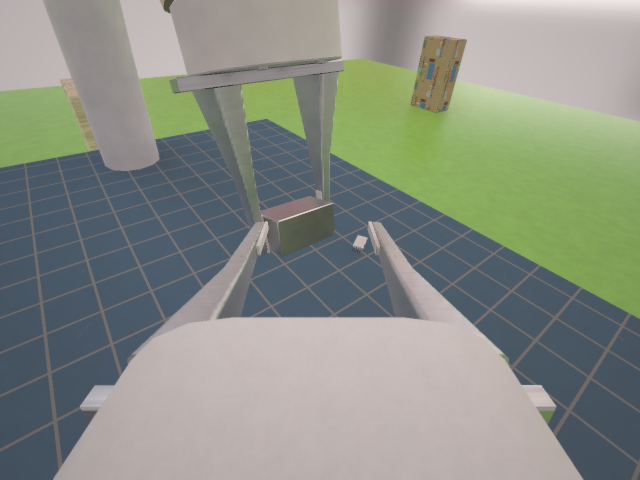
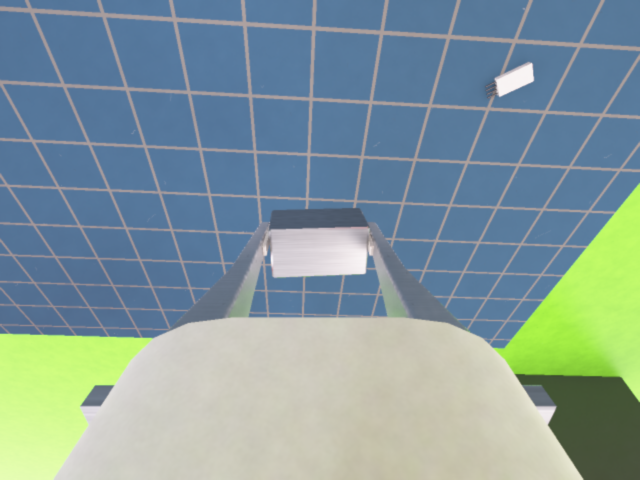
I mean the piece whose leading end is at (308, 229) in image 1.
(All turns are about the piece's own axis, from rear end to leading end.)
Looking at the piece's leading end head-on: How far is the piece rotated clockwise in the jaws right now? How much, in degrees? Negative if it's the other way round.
4
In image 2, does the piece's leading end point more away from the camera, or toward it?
Away
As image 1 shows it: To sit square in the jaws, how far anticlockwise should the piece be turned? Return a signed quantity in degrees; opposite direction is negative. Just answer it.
4
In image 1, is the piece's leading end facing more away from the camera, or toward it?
Toward
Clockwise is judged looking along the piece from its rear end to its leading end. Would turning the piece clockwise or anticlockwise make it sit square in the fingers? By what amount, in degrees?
Clockwise, 4°
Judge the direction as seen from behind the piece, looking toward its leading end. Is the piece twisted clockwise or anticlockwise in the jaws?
Anticlockwise
